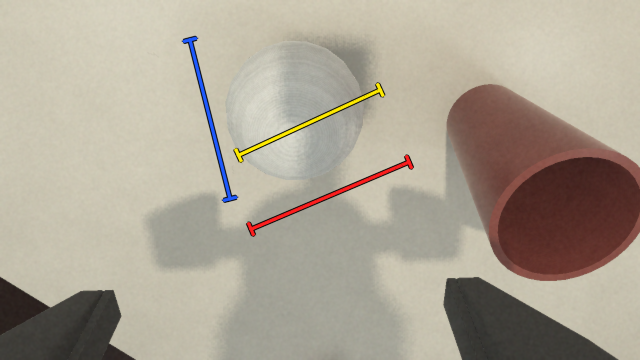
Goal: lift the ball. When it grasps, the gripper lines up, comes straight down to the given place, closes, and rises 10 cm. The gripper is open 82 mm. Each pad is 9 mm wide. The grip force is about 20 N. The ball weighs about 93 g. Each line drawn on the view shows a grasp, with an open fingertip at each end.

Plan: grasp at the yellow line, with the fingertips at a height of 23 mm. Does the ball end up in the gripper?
Yes
